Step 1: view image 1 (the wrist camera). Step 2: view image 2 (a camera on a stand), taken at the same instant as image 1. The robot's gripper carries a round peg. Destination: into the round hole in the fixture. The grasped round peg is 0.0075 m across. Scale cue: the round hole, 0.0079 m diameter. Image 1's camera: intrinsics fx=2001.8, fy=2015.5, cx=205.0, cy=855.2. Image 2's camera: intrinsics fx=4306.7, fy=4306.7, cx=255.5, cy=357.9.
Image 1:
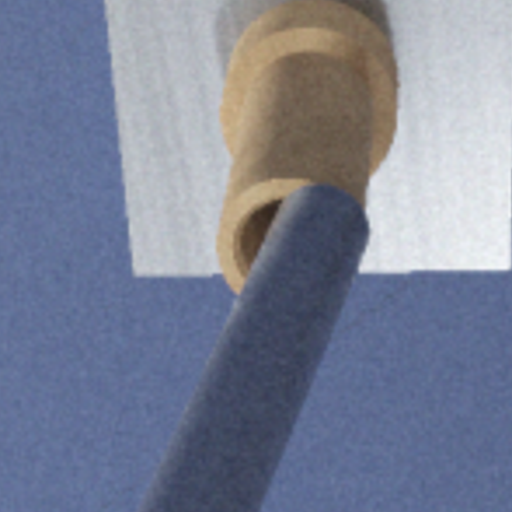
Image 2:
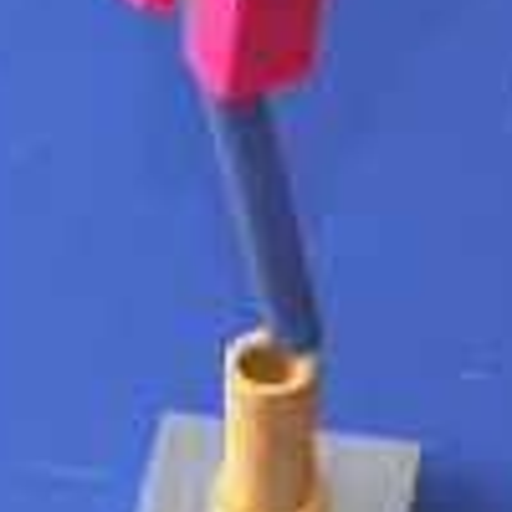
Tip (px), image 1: (323,228)
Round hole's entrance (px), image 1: (288,248)
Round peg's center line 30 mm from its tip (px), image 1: (223,455)
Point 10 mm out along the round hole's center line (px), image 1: (279,311)
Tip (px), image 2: (296,337)
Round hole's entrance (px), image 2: (269,361)
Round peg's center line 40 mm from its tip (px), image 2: (240,117)
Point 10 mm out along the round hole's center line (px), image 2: (269,307)
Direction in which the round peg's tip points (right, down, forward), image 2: [0.18, 0.69, 0.71]
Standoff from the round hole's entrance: 2 mm
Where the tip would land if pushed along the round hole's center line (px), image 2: (295,349)
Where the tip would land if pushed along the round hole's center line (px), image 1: (325,214)

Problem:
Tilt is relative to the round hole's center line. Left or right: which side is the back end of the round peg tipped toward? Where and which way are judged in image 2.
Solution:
Left

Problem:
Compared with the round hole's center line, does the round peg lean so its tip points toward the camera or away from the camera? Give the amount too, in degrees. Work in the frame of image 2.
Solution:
Away, 1.4°

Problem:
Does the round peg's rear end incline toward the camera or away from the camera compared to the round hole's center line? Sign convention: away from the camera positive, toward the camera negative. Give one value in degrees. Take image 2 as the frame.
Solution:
-1.4

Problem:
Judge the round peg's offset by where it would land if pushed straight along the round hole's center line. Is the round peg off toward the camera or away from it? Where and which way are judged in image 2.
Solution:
away

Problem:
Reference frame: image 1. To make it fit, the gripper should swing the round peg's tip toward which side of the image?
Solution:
Left

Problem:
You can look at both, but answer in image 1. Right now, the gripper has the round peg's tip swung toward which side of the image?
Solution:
Right

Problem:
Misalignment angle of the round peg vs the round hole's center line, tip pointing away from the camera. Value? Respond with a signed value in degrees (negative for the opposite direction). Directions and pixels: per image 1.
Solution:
-4.7
